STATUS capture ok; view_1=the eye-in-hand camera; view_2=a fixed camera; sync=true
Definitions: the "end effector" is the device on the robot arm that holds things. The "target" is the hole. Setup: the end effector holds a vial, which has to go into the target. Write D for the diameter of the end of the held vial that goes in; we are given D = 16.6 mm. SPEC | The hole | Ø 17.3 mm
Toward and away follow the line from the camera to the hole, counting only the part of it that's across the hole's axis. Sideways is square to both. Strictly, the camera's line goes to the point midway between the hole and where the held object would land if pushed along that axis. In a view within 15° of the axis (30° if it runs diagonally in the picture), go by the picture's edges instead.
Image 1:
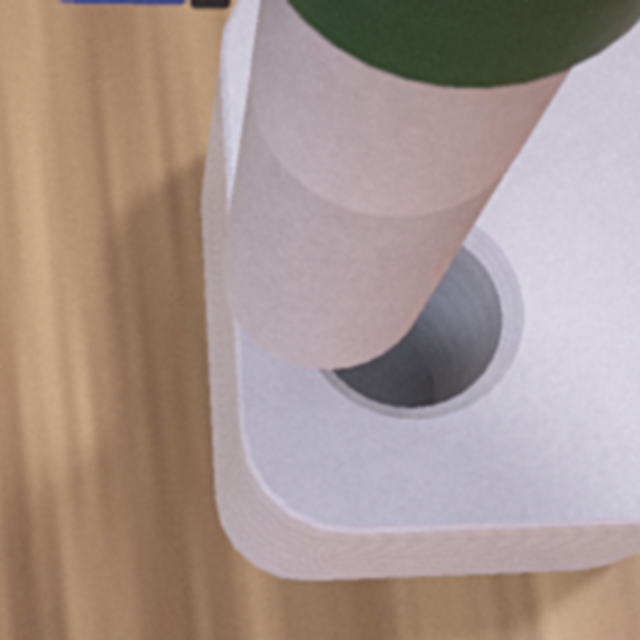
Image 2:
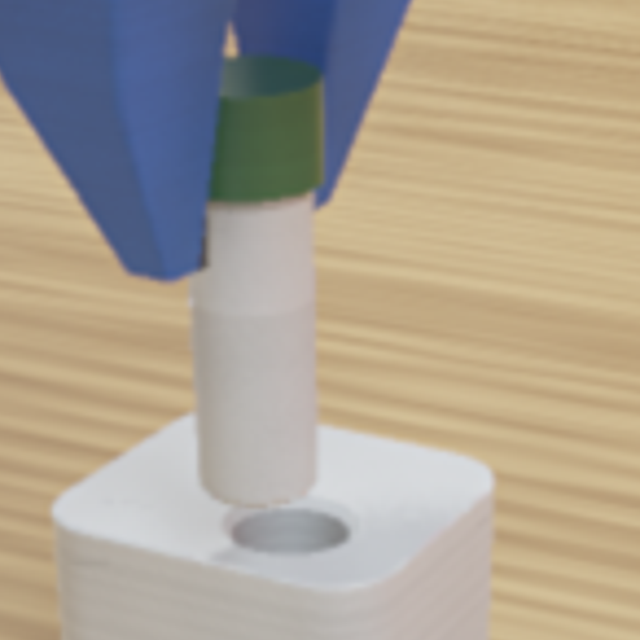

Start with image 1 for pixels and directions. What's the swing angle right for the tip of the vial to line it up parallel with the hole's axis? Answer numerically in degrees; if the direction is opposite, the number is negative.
-1
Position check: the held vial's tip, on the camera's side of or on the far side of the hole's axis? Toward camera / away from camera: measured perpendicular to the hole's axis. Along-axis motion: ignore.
Camera's side
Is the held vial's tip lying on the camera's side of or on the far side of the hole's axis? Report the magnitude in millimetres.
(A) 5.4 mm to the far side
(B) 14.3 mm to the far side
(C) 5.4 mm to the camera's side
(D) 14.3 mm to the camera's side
C
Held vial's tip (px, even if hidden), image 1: (323, 274)
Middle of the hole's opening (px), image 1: (411, 310)
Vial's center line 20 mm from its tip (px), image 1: (369, 147)
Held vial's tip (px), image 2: (258, 484)
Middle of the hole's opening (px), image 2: (290, 524)
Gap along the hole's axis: 10.2 mm
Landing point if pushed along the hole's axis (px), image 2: (260, 550)
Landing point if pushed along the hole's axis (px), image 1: (304, 320)
